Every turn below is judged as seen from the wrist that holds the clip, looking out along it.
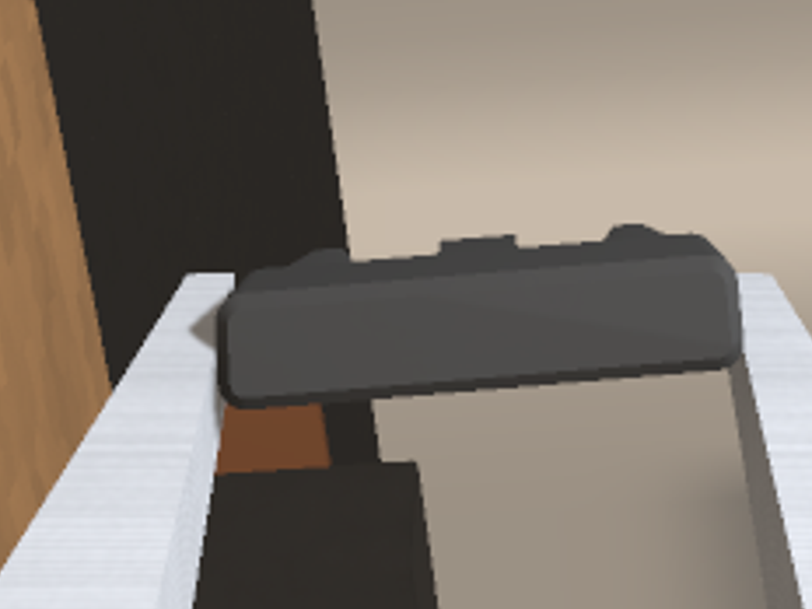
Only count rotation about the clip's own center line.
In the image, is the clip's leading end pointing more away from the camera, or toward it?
away

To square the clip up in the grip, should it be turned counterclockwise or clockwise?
clockwise

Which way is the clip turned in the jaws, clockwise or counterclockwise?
counterclockwise
